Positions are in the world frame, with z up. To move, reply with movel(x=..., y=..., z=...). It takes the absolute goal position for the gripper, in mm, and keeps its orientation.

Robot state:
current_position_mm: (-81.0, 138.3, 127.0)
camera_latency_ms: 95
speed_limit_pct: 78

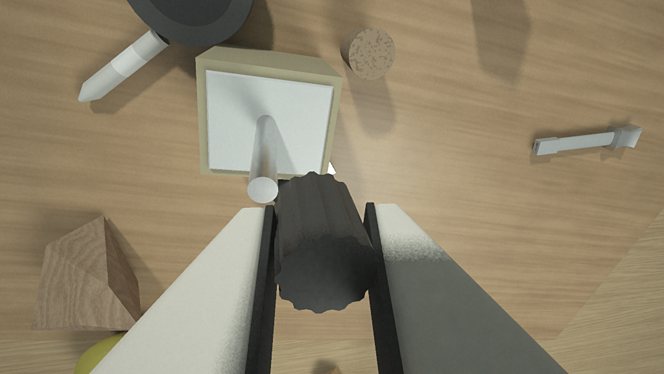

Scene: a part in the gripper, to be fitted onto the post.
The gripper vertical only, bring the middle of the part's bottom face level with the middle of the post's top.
movel(x=-81.0, y=138.3, z=114.7)
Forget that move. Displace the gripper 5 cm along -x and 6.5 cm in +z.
movel(x=-131.0, y=138.3, z=192.0)
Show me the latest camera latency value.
95 ms
